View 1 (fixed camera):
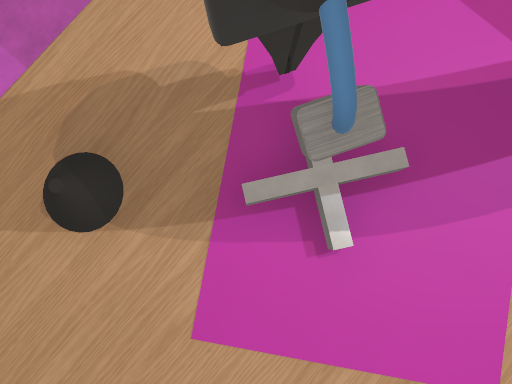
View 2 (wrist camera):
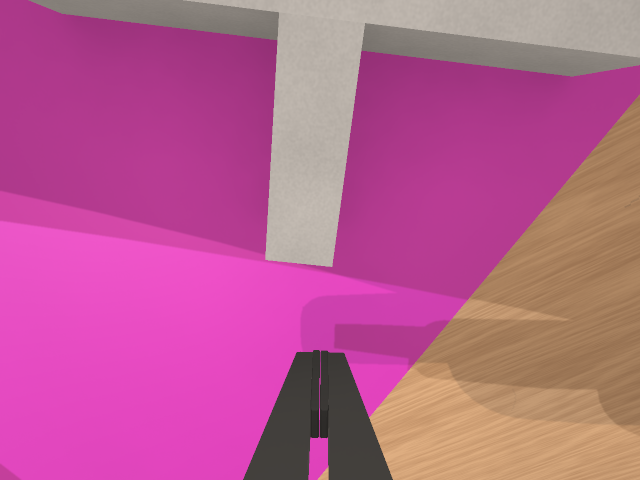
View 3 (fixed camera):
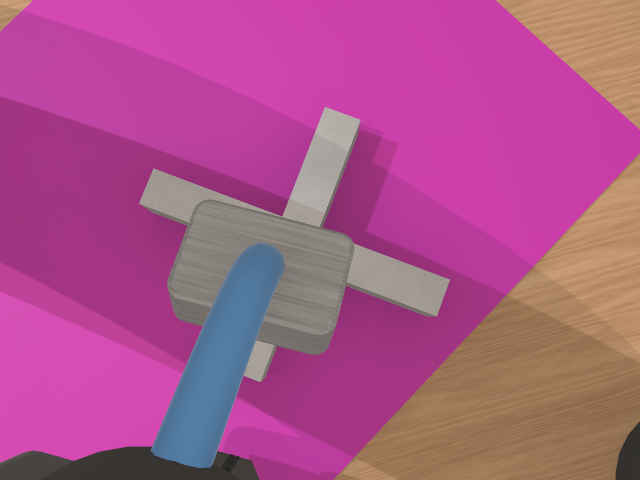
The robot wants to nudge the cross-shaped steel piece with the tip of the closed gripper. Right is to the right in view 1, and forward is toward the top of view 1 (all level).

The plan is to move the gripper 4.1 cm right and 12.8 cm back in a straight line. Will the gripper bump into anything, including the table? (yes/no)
yes
